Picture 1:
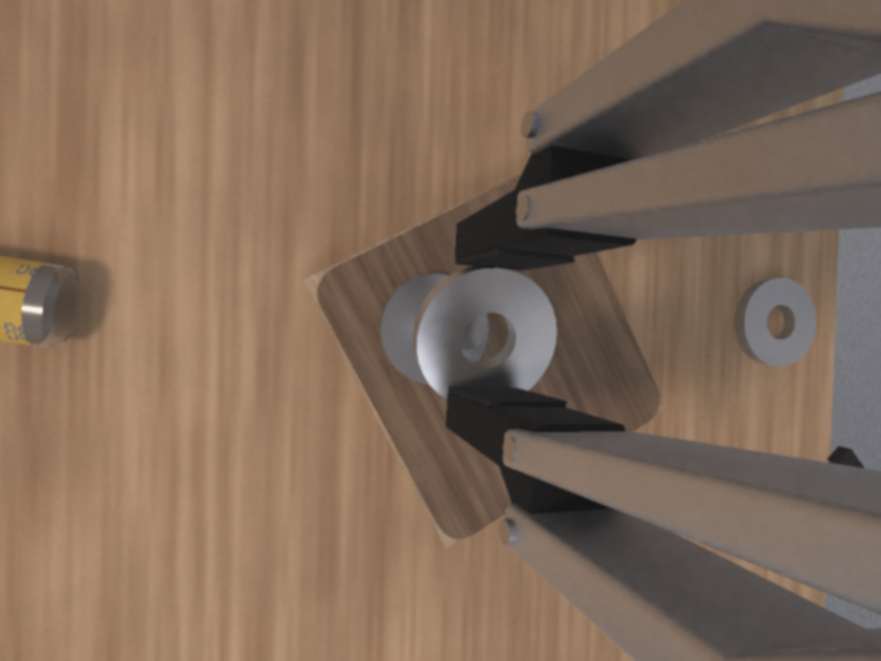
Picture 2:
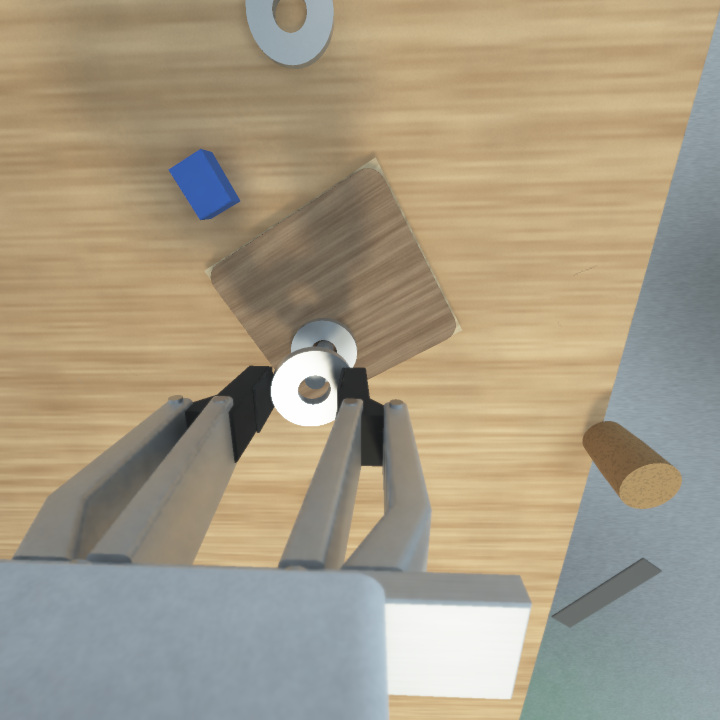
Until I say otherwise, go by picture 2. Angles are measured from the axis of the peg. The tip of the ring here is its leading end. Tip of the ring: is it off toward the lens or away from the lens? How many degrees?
Away from the lens, 5°

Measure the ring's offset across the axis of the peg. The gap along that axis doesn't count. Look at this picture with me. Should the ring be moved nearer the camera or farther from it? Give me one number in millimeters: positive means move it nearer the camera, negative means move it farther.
-1.6 mm

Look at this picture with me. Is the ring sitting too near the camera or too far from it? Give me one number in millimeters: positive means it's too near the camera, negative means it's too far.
+1.6 mm

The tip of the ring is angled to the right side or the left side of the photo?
It is angled to the left side.
